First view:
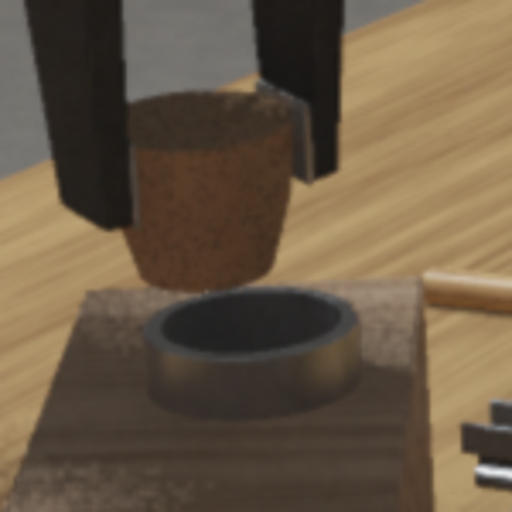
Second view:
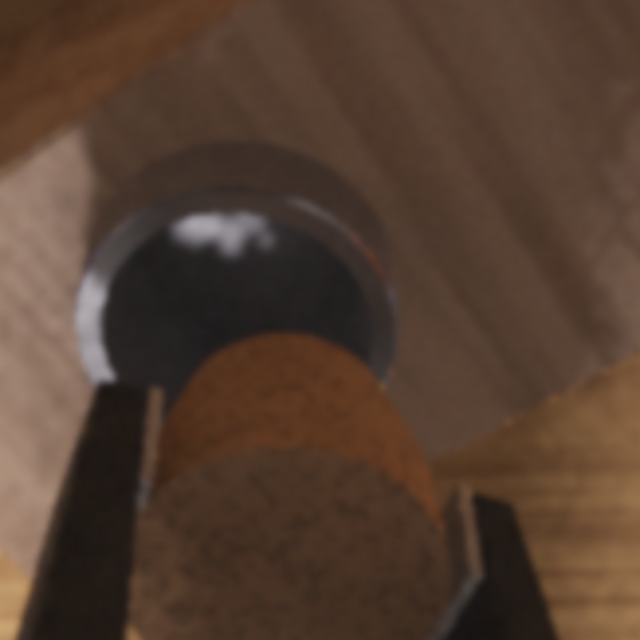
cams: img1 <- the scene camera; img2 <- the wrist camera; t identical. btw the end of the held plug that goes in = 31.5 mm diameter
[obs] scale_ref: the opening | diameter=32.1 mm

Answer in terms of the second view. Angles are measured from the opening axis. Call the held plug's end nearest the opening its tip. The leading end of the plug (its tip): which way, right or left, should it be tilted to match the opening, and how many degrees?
Right, 2°
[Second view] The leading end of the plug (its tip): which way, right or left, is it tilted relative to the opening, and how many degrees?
Left, 2°
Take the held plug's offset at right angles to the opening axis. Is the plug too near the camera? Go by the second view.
No
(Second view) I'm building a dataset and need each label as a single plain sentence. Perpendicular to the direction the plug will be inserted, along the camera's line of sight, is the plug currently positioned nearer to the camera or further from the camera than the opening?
It is positioned further from the camera.
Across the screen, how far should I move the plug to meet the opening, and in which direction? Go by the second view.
6.3 mm to the left
